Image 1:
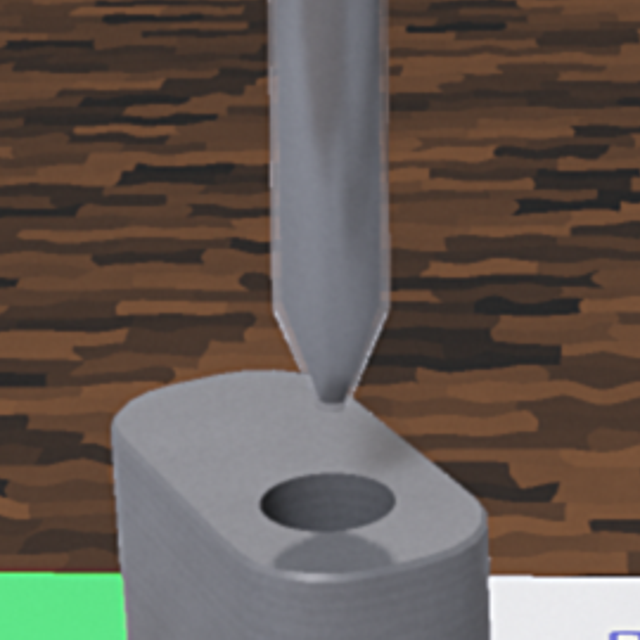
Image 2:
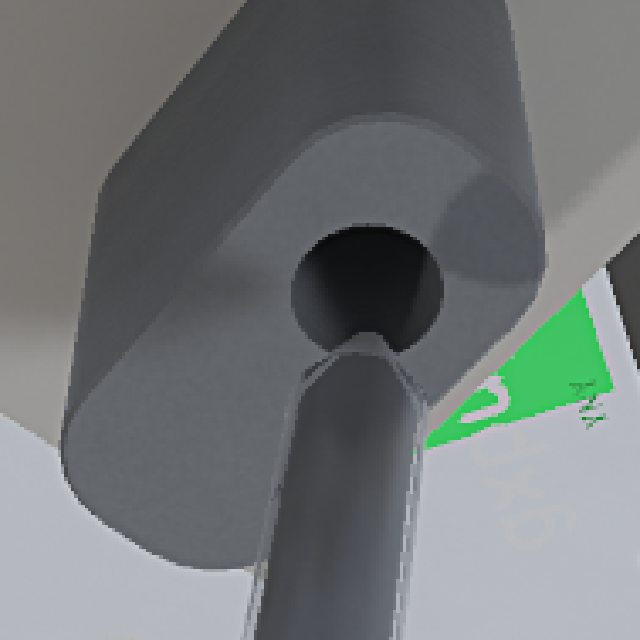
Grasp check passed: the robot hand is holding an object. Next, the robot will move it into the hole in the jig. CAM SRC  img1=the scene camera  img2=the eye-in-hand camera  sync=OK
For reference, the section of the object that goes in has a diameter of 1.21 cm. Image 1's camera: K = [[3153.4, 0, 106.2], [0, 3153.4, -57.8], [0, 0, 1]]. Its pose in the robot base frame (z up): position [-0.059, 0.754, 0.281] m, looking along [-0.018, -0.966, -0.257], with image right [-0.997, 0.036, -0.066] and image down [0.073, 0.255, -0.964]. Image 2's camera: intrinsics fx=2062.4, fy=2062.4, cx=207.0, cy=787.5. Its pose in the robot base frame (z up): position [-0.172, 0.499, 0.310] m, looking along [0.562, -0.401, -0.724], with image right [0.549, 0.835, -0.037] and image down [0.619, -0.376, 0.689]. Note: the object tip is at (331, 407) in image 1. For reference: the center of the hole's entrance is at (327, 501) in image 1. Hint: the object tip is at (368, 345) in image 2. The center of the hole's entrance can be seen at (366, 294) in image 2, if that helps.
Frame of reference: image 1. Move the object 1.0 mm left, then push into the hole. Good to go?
No. Tilt the object's rear end 2 deg left and 5 deg toward the camera, pivoting on its tip. Then make that move, and push it straight in.

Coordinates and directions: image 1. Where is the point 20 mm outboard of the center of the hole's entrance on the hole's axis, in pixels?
(318, 323)

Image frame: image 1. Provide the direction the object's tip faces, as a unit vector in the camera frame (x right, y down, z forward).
[0.02, 0.99, 0.17]

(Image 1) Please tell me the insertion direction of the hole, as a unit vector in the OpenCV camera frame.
[0.07, 0.96, 0.26]

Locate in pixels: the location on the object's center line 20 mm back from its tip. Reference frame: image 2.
(347, 475)

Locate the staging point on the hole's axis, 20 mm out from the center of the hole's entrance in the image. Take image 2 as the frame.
(371, 413)

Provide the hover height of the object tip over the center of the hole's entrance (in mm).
10.7 mm

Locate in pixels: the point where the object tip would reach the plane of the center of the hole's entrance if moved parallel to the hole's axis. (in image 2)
(365, 284)

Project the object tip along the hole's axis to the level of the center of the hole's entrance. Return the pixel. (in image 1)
(336, 502)

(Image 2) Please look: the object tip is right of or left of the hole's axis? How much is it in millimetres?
left, 0.1 mm

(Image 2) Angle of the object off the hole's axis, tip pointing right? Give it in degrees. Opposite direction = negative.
6
